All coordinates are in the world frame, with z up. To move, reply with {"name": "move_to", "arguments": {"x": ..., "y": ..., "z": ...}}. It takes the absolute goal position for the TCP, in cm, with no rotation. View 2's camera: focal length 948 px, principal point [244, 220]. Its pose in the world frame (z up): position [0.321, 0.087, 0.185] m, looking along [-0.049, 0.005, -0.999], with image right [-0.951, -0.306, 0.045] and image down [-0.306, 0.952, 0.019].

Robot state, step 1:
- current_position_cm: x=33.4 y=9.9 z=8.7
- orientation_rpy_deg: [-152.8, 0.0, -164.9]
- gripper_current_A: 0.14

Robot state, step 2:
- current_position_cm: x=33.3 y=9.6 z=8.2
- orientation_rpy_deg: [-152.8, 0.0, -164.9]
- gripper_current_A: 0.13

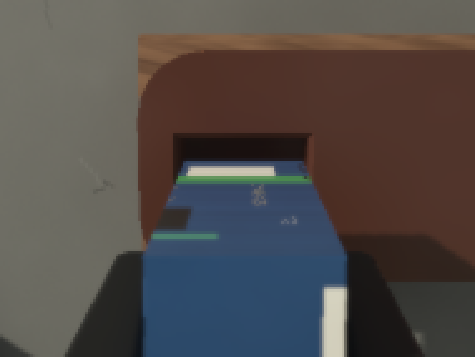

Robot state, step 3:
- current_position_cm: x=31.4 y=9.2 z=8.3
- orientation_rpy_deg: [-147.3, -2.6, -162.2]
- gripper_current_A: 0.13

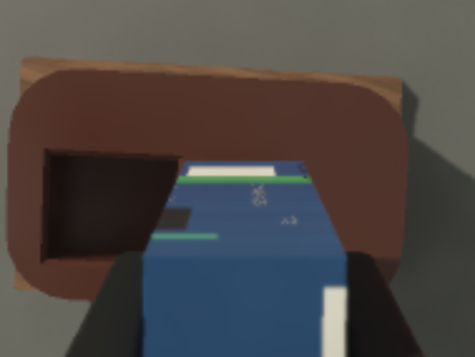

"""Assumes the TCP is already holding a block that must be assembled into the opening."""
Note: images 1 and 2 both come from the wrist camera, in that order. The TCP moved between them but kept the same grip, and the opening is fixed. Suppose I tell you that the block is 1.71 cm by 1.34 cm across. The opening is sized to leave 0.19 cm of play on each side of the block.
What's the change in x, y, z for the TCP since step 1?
x=-2.0 y=-0.7 z=-0.4
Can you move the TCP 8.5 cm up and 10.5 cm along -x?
{"name": "move_to", "arguments": {"x": 20.9, "y": 9.2, "z": 16.8}}
